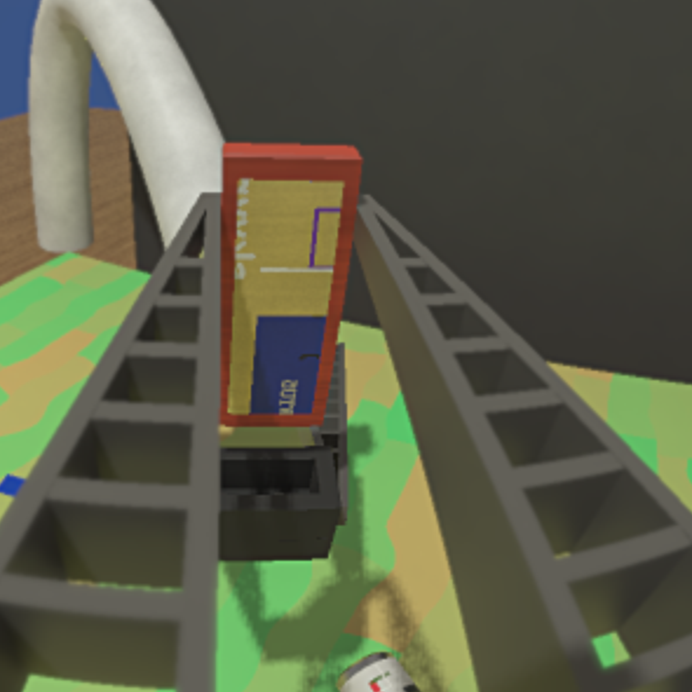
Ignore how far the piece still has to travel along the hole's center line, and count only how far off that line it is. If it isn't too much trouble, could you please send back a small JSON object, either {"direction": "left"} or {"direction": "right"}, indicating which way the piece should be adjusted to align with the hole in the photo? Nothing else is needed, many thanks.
{"direction": "left"}

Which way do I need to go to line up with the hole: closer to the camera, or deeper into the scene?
Closer to the camera.

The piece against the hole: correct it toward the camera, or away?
toward the camera
